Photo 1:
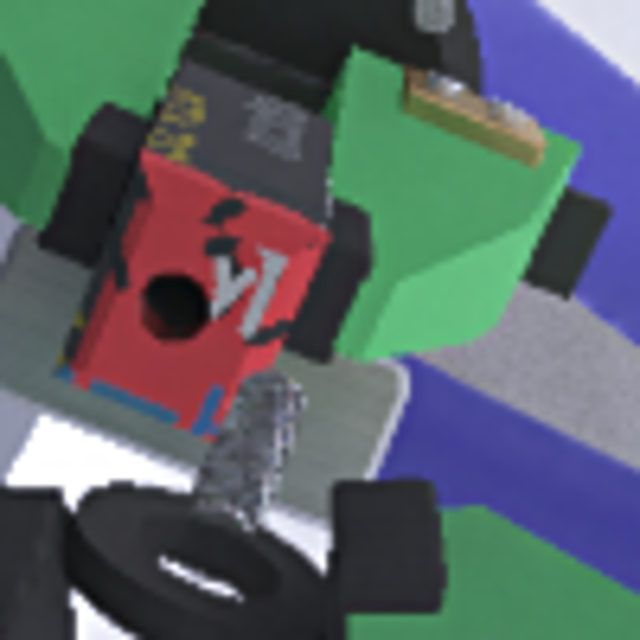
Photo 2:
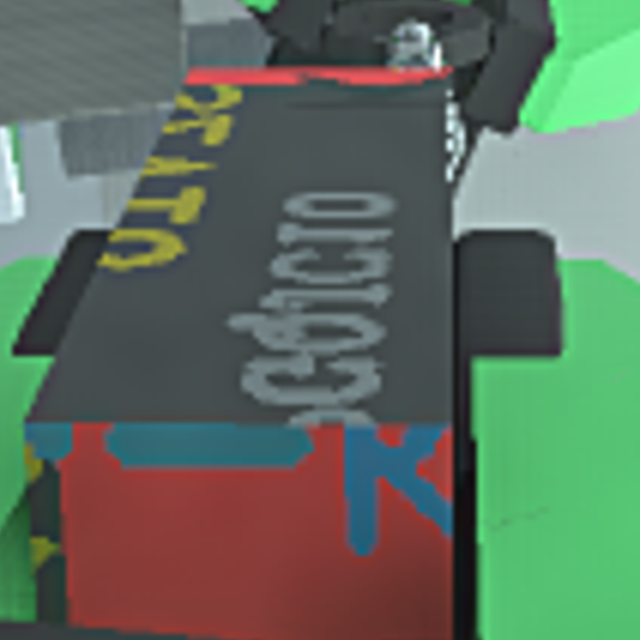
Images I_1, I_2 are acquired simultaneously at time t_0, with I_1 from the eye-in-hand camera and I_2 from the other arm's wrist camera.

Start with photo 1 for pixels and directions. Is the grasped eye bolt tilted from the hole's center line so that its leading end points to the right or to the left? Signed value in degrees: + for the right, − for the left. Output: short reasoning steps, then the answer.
Leading end at (269, 401)
30 mm back along its center line: (210, 550)
If it were straight, that would be at (252, 561)
The difference has a component of 43.4 px to the left
At about 17.58 px/mm, that's 43.4 / 17.58 = 2.5 mm
Its rear end leans asin(2.5 / 30) = 5° that way, so its leading end points to the right
Final answer: 5
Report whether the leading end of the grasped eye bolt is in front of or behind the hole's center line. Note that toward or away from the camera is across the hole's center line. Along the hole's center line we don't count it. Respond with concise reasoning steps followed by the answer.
Leading end at (269, 401), hole at (174, 307)
Gap along the axis ≈ 24.9 mm
Pushed straight in, it lands at (278, 309)
Its miss has a component of 18.8 px toward the viewer
Scale that way ≈ 11.85 px/mm
Offset = 18.8 / 11.85 = 1.6 mm
Final answer: In front
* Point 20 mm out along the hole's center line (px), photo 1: (153, 379)
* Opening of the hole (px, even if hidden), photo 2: (311, 208)
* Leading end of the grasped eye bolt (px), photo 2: (433, 144)
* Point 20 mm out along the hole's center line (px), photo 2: (329, 122)
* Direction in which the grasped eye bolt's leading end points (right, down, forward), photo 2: [0.04, 0.34, -0.94]
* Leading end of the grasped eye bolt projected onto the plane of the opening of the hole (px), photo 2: (429, 255)
